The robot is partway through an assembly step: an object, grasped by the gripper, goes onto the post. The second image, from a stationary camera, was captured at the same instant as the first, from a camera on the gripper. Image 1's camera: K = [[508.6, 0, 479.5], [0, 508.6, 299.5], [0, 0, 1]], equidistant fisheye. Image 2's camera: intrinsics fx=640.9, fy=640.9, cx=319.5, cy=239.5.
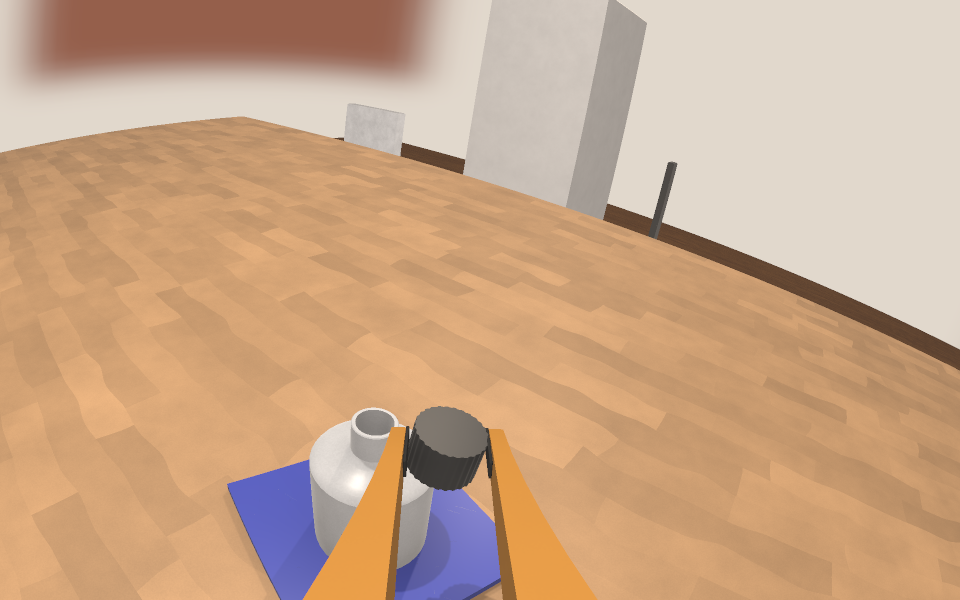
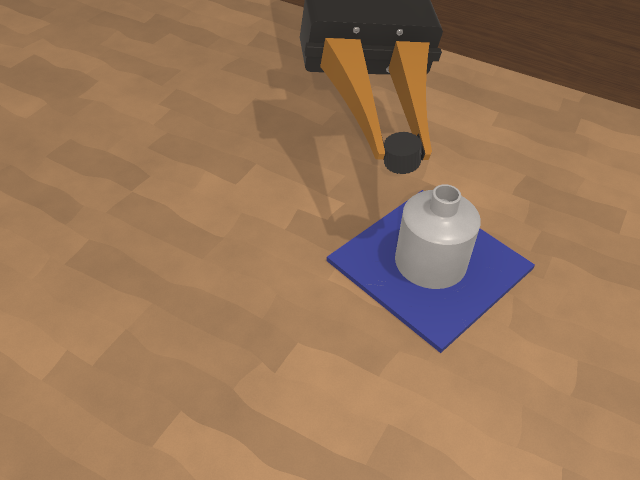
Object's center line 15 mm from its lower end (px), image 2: (402, 144)
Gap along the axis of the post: 7.6 mm
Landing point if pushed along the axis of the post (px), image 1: (438, 478)
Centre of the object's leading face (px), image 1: (440, 463)
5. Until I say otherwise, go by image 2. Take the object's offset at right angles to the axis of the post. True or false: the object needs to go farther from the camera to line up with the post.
False
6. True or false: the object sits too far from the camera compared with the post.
True
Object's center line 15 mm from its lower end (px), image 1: (451, 432)
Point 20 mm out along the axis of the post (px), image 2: (452, 171)
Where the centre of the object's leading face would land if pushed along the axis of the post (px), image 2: (401, 170)
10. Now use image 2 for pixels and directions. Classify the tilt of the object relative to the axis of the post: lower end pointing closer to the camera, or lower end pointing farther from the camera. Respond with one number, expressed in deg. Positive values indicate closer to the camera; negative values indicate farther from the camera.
-3
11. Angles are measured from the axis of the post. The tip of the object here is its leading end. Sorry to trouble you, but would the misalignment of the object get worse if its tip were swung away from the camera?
Yes
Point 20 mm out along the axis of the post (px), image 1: (377, 382)
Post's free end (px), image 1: (375, 422)
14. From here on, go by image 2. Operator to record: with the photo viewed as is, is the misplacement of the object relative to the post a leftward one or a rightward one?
Leftward
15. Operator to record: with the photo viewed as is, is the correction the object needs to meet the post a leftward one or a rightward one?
Rightward
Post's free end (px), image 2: (447, 193)
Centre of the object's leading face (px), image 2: (402, 161)
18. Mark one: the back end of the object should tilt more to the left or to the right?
right
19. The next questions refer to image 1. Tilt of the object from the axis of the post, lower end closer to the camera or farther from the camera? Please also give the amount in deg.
0°
